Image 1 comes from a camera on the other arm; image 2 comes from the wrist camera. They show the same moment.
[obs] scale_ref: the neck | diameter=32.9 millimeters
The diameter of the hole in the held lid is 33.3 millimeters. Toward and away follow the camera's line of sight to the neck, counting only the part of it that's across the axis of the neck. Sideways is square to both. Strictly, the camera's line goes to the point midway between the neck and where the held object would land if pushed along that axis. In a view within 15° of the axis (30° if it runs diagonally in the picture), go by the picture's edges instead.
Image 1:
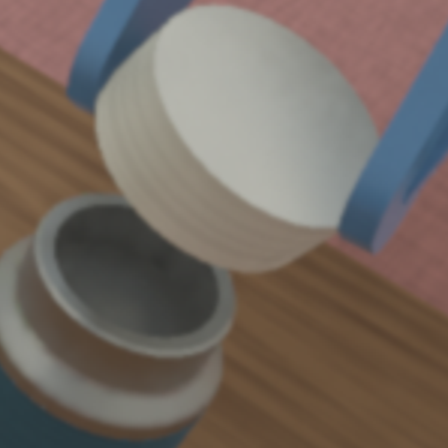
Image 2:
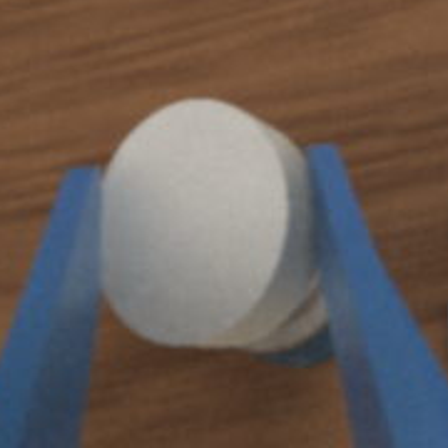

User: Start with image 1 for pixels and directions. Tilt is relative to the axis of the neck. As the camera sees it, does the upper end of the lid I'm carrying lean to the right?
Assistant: Yes
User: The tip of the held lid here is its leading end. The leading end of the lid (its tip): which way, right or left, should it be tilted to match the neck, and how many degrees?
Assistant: Right, 16°
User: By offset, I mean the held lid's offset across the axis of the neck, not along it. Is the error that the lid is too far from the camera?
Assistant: Yes
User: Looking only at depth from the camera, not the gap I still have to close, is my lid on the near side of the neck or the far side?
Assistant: It's on the far side.
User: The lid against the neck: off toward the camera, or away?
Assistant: away
